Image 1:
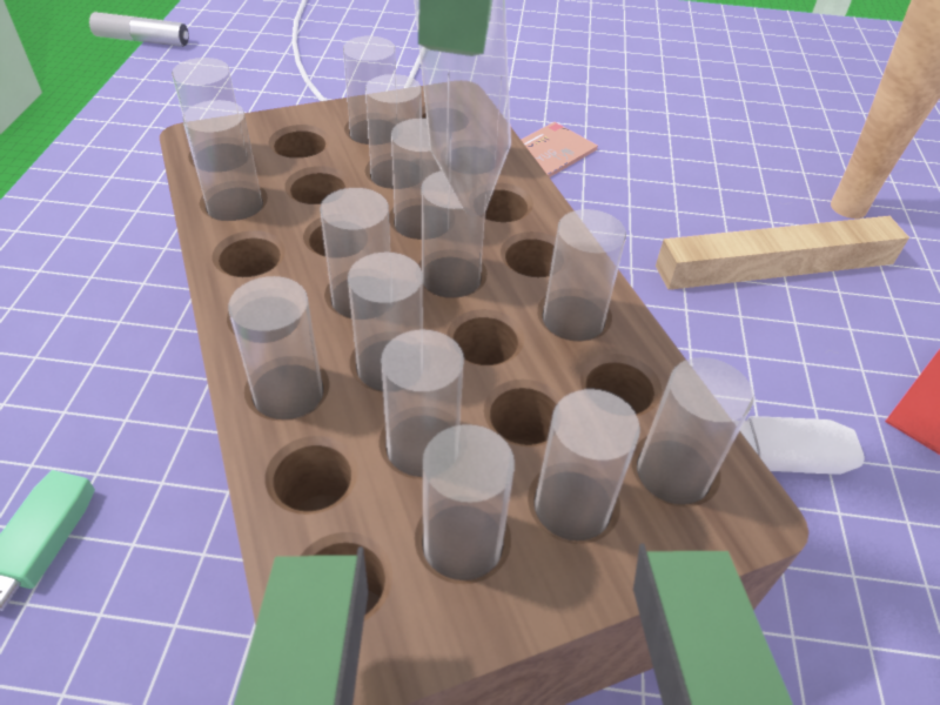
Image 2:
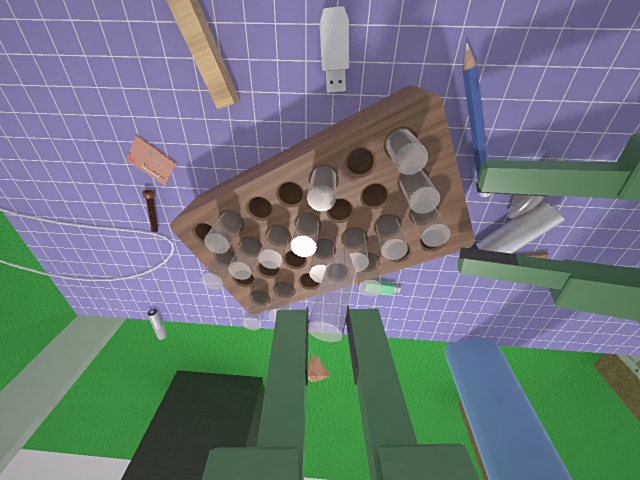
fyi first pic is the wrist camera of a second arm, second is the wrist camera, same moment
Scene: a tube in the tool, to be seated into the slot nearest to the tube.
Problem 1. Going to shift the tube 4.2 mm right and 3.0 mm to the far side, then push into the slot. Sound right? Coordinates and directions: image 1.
No. Swing the tube's tail end 7.2 degrees right and 11.4 degrees to the near side, pivoting on its tip. Then make that move, and slide it straight in.
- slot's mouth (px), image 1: (485, 336)
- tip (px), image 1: (475, 212)
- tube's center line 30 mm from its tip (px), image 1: (463, 55)
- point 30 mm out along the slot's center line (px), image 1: (493, 239)
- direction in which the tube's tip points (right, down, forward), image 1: [0.07, 0.80, 0.59]
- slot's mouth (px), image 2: (340, 210)
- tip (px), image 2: (345, 252)
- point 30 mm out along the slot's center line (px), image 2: (340, 236)
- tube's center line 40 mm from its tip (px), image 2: (328, 315)
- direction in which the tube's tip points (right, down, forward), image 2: [0.26, -0.65, 0.72]
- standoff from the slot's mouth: 39.2 mm
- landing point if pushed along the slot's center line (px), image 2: (344, 216)
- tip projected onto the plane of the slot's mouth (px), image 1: (467, 344)
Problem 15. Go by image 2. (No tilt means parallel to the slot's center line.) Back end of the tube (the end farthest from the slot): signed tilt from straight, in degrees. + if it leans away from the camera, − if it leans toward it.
7.1°
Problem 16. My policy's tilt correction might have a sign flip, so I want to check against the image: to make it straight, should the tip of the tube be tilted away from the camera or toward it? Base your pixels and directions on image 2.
The tip should be tilted away from the camera.
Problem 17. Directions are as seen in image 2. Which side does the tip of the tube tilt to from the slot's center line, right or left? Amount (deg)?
right, 11.5 degrees
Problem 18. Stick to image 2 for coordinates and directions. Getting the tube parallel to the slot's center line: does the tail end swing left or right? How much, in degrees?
right, 11.5 degrees
